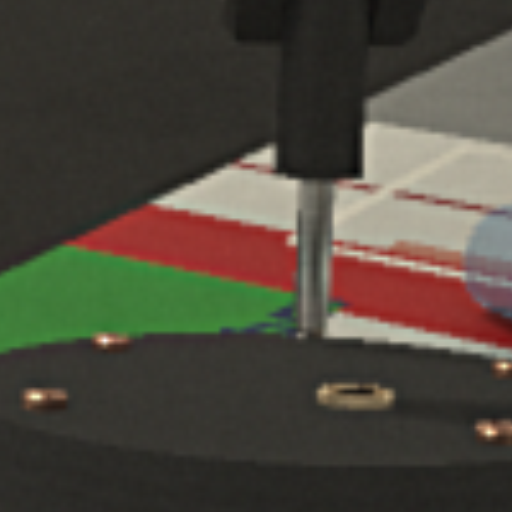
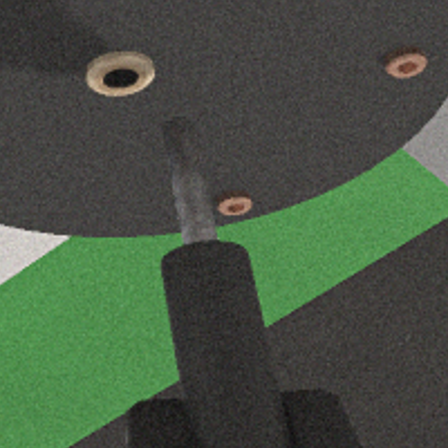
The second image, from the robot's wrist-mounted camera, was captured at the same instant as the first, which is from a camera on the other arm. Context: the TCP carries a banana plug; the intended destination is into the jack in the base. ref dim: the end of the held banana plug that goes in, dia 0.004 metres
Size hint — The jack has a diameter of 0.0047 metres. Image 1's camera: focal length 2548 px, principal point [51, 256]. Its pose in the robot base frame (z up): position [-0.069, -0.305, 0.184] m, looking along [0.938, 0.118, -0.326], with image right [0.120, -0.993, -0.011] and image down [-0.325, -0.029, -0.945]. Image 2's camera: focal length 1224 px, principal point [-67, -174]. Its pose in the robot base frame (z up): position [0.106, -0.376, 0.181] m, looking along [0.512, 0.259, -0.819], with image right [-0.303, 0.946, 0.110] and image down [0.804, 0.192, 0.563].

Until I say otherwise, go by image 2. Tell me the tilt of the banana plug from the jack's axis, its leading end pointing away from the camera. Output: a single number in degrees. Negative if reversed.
0
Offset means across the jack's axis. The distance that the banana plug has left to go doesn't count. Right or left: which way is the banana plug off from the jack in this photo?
It's off to the right.
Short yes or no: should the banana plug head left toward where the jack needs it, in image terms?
Yes
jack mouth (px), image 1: [356, 391]
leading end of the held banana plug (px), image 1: [310, 332]
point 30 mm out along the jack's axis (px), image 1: [368, 131]
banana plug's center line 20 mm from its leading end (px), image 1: [318, 158]
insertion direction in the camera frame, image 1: [-0.03, 0.99, 0.14]
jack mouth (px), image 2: [120, 78]
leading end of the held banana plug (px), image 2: [177, 122]
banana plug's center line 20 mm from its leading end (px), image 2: [207, 277]
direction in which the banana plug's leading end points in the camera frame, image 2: [-0.03, -0.71, 0.70]
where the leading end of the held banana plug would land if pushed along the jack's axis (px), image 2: [167, 74]
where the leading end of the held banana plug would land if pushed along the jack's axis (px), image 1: [307, 393]
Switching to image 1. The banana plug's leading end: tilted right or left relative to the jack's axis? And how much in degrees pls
0 degrees
